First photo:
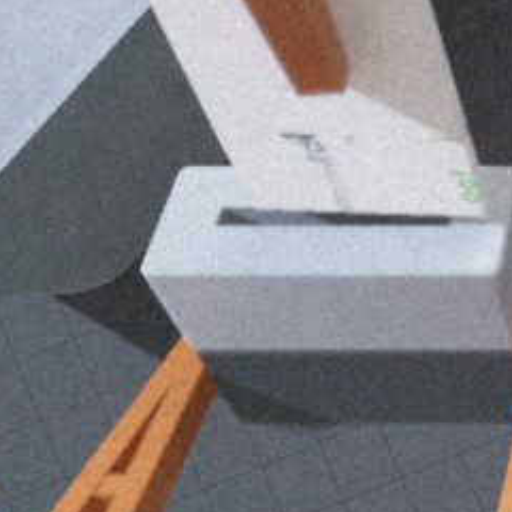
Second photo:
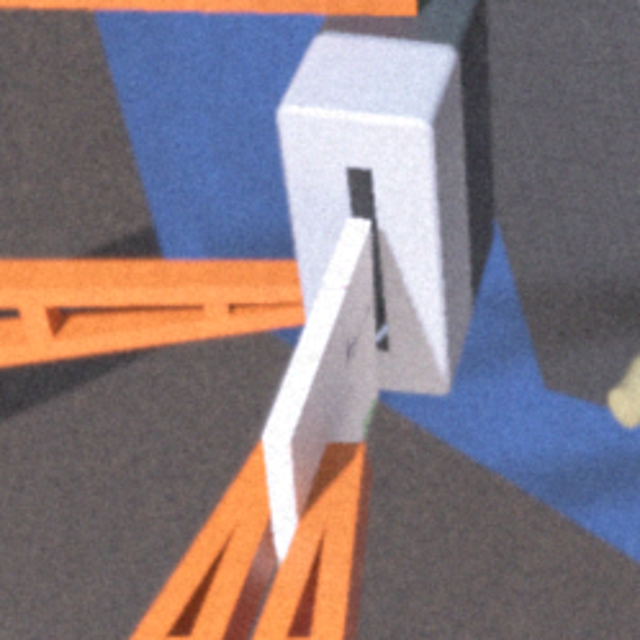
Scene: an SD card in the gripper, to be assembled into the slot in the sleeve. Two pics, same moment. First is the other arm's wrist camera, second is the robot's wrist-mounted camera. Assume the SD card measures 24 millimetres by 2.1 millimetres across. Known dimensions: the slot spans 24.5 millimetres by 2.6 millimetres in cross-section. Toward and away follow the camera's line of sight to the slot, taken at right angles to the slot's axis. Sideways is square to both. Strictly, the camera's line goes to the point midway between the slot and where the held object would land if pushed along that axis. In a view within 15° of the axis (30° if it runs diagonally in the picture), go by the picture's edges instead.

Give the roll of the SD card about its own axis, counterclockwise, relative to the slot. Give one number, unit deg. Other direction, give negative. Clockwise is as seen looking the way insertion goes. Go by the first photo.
-2.5

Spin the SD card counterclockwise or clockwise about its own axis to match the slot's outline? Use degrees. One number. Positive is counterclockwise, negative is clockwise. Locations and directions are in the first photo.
2.5

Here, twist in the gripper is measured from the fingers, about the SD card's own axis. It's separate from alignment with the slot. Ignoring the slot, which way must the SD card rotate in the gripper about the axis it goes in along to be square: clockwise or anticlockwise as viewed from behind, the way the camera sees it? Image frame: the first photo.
anticlockwise

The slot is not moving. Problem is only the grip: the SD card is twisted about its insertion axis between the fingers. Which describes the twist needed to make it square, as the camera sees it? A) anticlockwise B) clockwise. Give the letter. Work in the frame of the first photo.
A

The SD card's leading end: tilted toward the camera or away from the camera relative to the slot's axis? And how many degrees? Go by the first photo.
Toward, 0.6°

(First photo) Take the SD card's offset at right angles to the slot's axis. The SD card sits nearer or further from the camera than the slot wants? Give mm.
Nearer, 2 mm.
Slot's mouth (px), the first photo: [334, 216]
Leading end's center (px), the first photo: [372, 206]
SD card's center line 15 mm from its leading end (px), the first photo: [331, 102]
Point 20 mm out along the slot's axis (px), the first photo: [273, 79]
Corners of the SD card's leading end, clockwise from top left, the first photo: [261, 194], [489, 202], [485, 217], [254, 209]
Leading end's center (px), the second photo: [364, 309]
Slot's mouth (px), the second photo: [368, 263]
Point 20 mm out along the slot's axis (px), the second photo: [319, 392]
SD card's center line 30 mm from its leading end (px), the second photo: [291, 516]
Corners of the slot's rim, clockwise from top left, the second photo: [345, 166], [372, 168], [390, 352], [365, 349]
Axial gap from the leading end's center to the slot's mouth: 2 mm
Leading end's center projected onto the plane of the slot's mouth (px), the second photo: [369, 296]
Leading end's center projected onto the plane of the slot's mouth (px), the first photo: [377, 218]

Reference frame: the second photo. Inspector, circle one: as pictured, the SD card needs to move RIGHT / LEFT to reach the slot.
Left

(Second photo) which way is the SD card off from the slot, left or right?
right
